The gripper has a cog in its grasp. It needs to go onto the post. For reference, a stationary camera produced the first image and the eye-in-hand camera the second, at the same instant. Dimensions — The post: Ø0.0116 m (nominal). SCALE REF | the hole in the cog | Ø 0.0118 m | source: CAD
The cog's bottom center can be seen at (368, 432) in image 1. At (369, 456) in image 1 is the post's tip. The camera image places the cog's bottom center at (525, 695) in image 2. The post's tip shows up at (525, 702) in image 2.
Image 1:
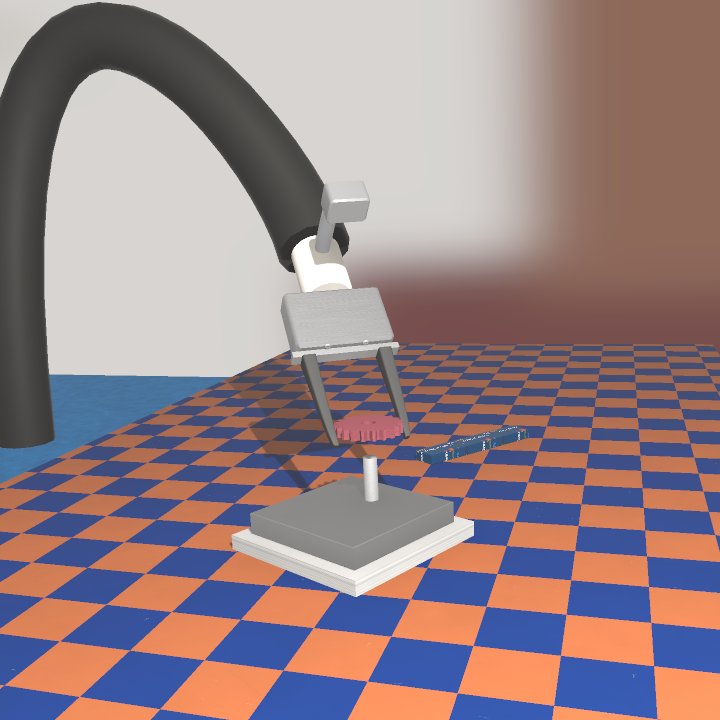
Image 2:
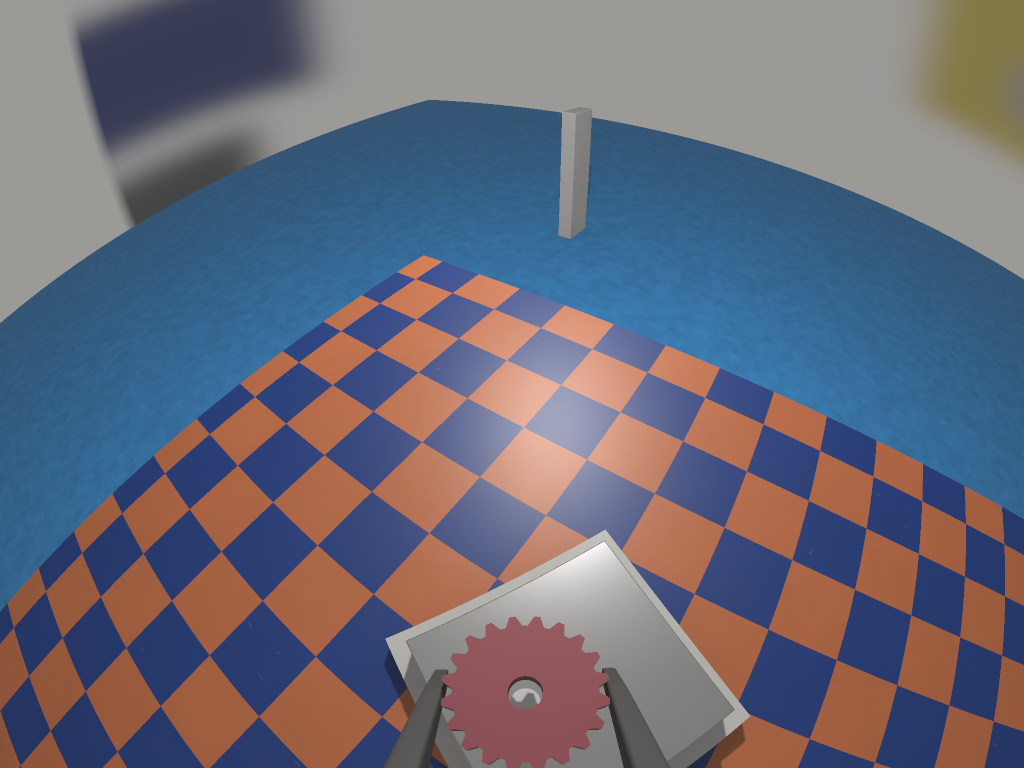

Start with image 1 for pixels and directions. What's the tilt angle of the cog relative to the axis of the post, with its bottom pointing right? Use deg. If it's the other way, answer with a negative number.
0
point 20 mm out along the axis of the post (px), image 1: (368, 433)
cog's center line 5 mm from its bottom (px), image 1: (368, 426)
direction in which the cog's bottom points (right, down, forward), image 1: [0.05, 0.98, 0.18]
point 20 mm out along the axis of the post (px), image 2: (525, 695)
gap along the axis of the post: 20.5 mm
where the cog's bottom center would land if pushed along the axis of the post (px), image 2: (525, 702)
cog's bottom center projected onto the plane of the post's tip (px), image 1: (369, 456)
